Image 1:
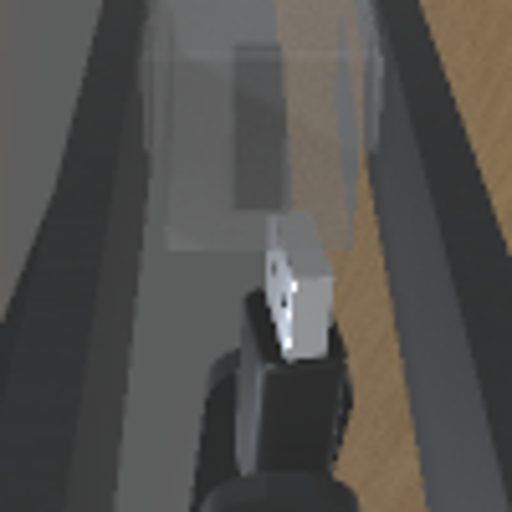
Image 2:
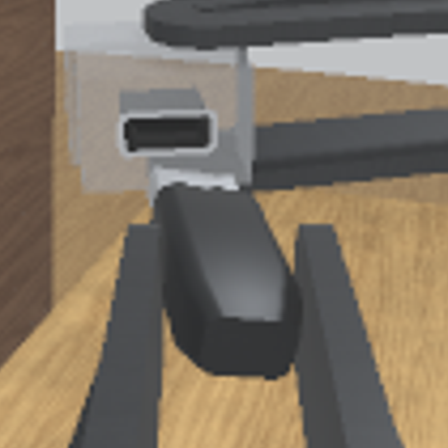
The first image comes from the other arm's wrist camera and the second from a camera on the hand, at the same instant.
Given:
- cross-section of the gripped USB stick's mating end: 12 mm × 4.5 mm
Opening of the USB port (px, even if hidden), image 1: (257, 171)
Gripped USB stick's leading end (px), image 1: (301, 243)
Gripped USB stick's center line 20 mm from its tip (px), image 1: (290, 371)
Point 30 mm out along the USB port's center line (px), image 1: (254, 367)
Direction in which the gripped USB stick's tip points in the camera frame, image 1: [0.03, -0.88, -0.47]
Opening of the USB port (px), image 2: (167, 133)
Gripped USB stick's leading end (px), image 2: (190, 185)
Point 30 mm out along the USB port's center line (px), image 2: (195, 224)
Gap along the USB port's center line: 8 mm
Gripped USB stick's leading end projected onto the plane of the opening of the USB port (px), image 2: (182, 162)
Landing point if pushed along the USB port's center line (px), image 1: (304, 184)
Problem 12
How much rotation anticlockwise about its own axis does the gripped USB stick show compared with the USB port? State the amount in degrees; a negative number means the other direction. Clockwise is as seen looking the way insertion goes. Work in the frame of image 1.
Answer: -11
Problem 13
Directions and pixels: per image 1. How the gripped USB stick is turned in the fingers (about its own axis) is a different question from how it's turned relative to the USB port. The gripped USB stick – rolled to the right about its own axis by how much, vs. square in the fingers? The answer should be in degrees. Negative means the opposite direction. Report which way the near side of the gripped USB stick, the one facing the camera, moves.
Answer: 11
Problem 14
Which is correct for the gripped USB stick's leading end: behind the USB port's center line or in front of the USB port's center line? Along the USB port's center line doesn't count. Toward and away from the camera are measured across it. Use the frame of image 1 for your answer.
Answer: In front
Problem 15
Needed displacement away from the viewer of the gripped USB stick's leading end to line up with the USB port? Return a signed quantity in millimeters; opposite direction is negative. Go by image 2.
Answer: -5
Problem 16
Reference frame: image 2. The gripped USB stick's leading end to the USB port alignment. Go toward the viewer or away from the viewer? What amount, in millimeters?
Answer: 5 mm toward
